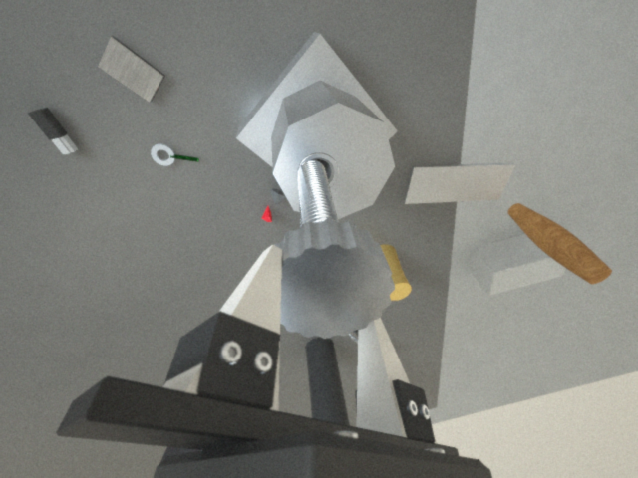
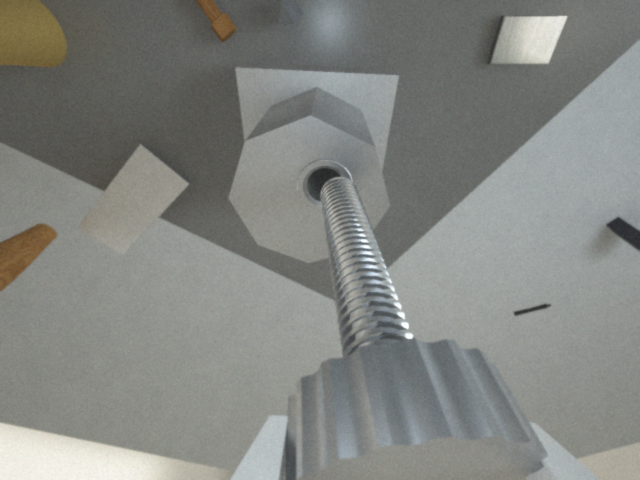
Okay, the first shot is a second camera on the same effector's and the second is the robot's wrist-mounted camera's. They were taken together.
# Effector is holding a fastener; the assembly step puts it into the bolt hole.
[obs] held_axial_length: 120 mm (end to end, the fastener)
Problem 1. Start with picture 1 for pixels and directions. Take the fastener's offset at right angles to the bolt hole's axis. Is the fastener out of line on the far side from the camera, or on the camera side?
On the camera side, 6.0 mm.

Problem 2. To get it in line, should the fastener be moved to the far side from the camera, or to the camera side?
To the far side from the camera, 6.0 mm.

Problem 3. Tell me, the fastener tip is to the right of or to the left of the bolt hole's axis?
Left

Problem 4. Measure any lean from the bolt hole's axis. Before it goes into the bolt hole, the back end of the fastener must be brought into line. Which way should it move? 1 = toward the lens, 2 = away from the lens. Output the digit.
2

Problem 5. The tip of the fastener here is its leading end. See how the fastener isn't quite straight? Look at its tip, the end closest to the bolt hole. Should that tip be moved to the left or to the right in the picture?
Left

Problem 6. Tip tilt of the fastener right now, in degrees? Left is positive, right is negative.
-3.0°

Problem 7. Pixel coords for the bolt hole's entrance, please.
(318, 173)

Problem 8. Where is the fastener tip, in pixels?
(311, 173)

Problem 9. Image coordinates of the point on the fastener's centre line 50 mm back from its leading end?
(316, 206)

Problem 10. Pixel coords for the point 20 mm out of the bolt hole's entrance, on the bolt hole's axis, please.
(322, 186)

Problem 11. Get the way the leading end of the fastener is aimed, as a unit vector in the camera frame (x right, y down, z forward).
[-0.08, -0.58, 0.81]

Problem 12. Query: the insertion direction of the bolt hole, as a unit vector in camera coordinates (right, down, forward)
[-0.15, -0.62, 0.77]

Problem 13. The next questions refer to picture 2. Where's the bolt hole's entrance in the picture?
(325, 187)

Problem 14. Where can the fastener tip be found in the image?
(338, 193)

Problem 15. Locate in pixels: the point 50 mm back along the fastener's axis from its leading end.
(353, 253)

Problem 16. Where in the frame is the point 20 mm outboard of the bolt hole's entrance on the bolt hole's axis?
(324, 205)

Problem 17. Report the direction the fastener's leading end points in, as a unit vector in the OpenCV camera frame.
[-0.07, -0.60, 0.79]

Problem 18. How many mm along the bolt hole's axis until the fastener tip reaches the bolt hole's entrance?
7.9 mm

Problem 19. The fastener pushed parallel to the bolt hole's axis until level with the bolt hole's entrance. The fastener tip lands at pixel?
(338, 186)

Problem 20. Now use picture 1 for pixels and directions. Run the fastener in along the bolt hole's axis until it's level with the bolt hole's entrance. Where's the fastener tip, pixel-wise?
(310, 168)

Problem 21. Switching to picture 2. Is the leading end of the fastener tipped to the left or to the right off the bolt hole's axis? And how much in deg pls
Left, 5.3°

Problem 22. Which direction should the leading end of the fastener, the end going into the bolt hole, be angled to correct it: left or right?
right
